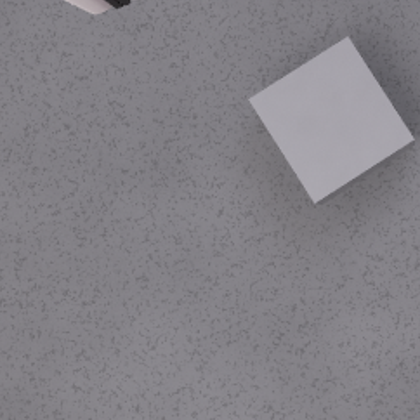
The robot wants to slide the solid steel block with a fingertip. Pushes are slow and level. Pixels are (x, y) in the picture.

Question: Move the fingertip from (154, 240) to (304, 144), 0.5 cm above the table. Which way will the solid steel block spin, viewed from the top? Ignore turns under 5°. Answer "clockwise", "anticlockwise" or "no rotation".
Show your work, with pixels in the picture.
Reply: In the picture, it goes mostly right.
The center of mass is at (334, 123).
The push's line passes through the center of mass.
Pushing right, through the center of mass, slides it with almost no turn.
Answer: no rotation
